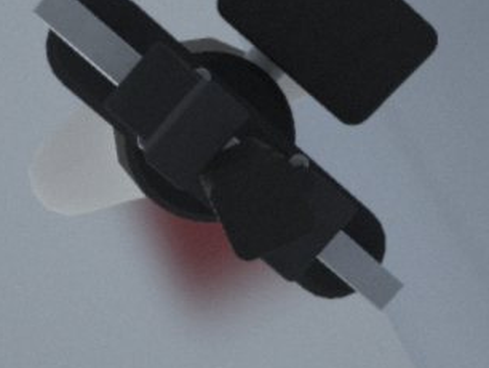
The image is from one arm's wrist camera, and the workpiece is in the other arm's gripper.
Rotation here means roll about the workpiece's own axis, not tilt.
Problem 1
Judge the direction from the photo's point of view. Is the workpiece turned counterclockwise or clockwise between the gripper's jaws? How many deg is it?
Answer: clockwise, 25°

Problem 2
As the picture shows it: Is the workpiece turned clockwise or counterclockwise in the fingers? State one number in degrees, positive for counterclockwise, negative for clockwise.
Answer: -25

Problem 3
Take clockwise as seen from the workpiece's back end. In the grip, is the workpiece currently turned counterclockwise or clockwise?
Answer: counterclockwise

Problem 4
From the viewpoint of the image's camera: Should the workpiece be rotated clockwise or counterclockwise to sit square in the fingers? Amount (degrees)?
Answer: counterclockwise, 25°
